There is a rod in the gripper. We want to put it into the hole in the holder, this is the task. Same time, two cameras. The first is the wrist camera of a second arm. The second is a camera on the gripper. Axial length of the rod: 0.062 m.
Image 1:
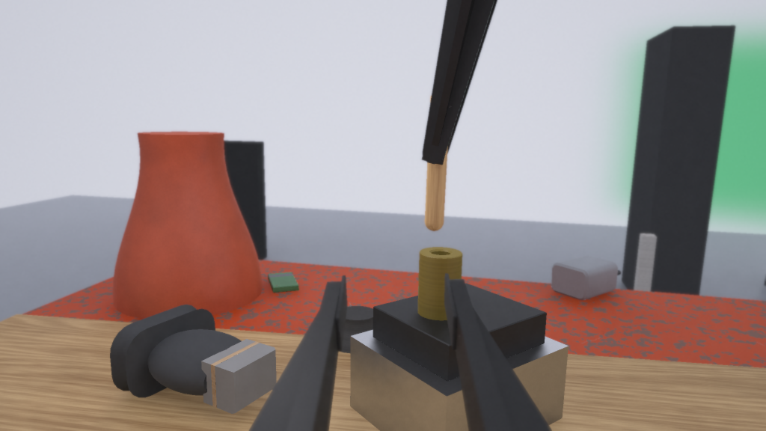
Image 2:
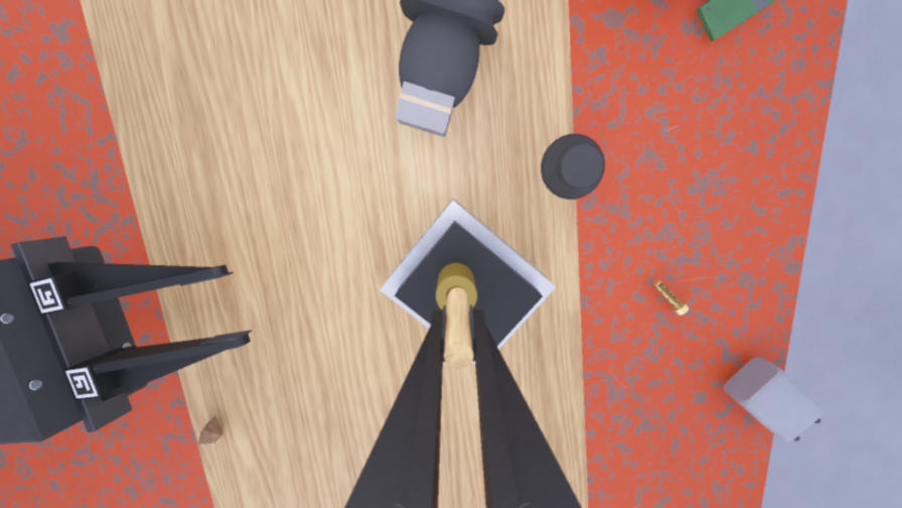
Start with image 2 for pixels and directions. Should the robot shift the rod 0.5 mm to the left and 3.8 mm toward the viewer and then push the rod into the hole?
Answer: No. That move goes the wrong way. Move the rod 0.5 mm to the left and 3.8 mm away from the viewer. Then push it straight in.
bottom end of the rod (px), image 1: (433, 230)
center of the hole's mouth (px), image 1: (440, 252)
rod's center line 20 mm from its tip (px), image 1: (435, 188)
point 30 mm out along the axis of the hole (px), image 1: (443, 189)
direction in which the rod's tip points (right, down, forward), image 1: [-0.03, 0.98, 0.20]
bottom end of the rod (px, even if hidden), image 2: (457, 294)
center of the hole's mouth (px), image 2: (456, 296)
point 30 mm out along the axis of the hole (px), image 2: (457, 317)
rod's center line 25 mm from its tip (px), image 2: (457, 313)
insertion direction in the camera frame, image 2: [0.01, -0.20, 0.98]
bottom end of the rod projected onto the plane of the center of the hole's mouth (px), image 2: (457, 288)
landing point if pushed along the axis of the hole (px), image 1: (433, 251)
